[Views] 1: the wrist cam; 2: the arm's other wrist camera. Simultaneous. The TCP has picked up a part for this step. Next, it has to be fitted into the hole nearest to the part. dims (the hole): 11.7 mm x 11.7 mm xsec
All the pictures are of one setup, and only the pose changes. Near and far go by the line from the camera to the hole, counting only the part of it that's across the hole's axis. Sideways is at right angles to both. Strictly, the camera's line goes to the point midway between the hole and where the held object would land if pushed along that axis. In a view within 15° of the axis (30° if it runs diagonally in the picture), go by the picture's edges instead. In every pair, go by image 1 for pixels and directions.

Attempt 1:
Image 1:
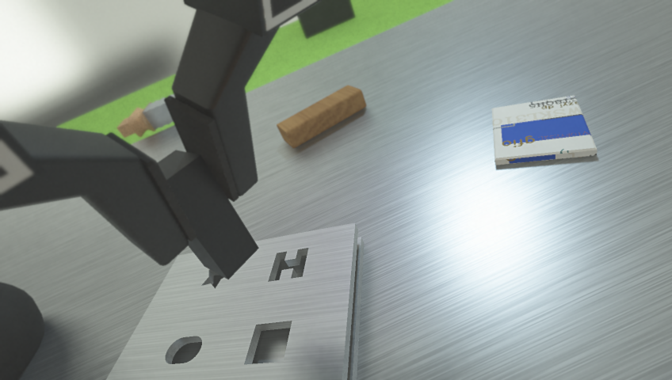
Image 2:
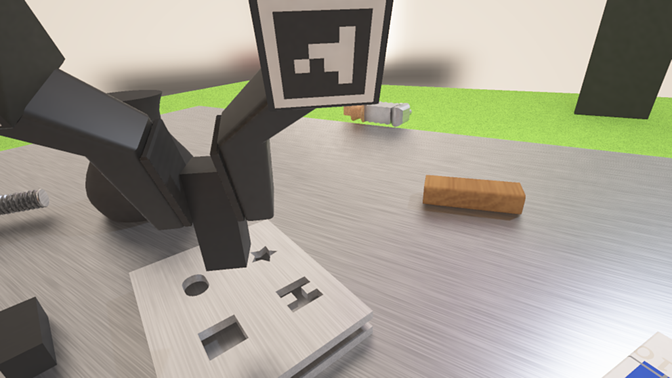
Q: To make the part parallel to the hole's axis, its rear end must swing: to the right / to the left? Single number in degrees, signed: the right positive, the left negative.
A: -2

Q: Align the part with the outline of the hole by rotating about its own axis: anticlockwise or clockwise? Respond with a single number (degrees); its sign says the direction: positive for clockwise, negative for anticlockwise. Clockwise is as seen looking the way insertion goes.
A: -31

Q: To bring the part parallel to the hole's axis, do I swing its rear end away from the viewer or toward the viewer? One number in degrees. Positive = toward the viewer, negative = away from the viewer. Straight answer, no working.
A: -1

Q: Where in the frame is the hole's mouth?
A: [268, 341]

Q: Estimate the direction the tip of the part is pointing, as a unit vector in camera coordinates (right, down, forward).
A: [0.30, 0.76, 0.57]

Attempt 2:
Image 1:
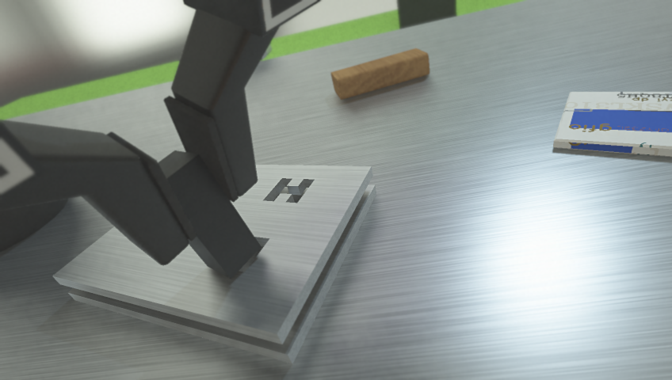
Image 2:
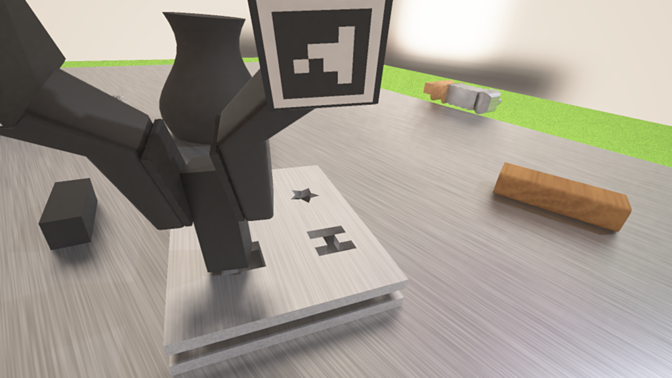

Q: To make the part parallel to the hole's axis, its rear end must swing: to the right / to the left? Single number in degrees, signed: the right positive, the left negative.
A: 8

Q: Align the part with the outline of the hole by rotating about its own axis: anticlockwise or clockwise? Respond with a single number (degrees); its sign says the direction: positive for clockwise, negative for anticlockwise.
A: -15

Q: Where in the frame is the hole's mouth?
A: [239, 251]

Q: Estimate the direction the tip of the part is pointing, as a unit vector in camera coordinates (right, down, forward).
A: [0.33, 0.76, 0.56]

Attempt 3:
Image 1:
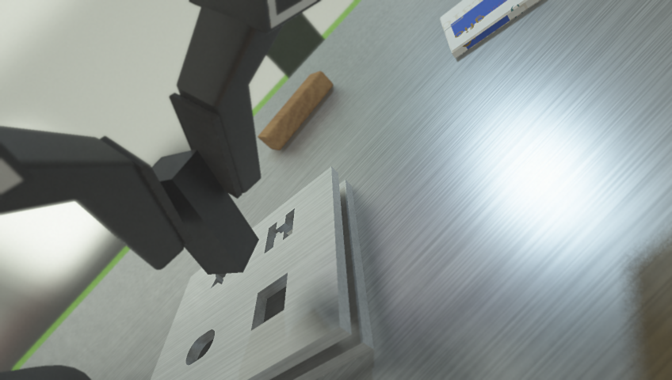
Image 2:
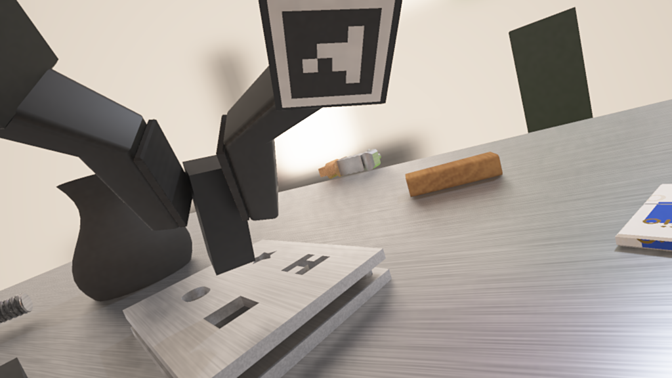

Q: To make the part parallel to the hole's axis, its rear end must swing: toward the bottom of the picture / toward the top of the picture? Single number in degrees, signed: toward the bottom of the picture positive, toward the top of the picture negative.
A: 14

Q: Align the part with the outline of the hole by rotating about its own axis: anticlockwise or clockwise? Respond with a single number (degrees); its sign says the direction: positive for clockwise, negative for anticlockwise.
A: -15

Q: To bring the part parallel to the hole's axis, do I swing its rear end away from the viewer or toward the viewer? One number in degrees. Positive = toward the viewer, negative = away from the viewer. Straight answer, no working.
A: -17

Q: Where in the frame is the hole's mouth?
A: [269, 300]

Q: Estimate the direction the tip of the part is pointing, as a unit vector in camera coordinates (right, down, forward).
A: [0.33, 0.76, 0.56]
